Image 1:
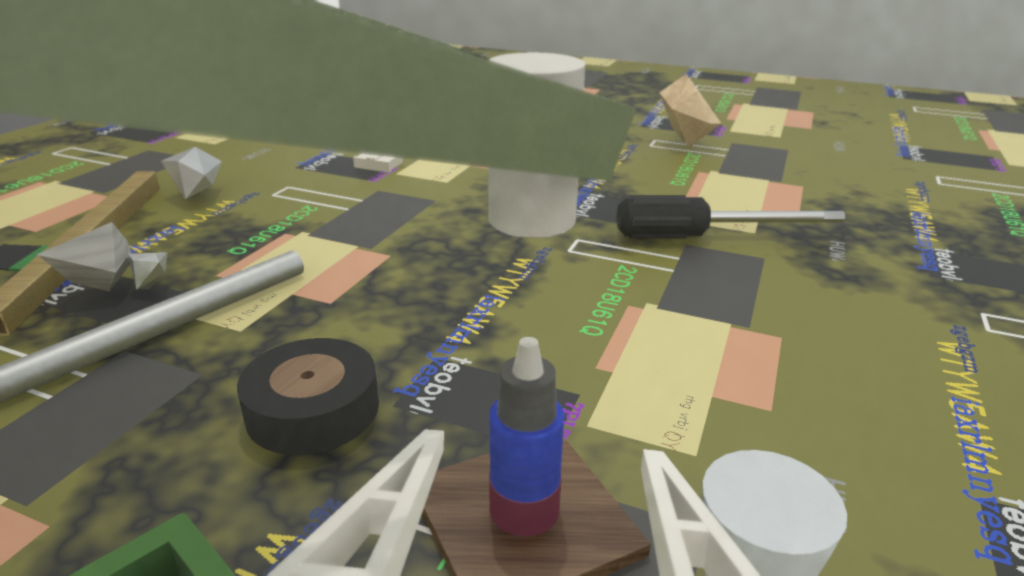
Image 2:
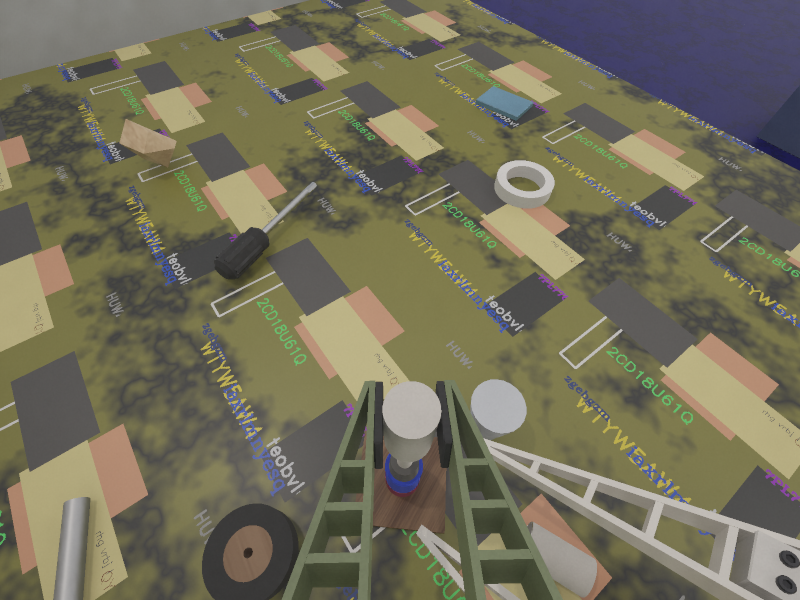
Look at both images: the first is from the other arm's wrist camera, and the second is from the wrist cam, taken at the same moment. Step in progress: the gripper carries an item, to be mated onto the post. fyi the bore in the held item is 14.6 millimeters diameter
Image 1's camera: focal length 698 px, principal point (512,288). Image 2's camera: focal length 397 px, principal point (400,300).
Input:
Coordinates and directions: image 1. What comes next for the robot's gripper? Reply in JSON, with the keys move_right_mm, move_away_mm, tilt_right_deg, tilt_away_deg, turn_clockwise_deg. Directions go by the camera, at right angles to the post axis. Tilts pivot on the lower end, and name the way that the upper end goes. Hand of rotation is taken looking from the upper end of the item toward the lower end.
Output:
{"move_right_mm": 0.0, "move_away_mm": 0.1, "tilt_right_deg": 0, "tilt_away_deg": 0, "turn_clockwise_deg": 0}
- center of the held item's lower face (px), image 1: (531,219)
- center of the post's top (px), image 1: (528,342)
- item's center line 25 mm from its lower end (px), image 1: (535,88)
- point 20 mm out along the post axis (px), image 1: (530,258)
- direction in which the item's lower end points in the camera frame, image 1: [-0.01, 0.87, 0.49]
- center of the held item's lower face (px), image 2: (408,437)
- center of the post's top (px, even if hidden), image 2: (405,455)
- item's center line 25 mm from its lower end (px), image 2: (411,413)
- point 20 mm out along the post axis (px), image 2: (407,442)
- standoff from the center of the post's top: 28 mm
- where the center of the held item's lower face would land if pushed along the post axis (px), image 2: (405,455)
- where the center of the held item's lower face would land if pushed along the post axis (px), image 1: (528,342)
